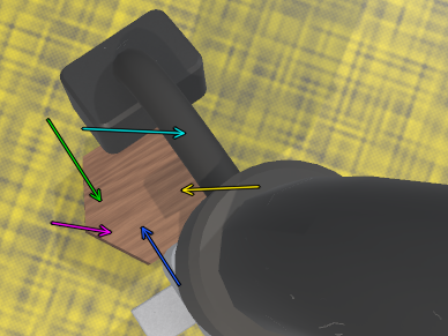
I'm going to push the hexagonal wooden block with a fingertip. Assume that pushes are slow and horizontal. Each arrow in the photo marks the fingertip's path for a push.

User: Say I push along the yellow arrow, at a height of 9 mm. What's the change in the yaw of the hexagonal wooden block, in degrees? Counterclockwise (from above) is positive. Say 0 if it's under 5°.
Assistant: 0
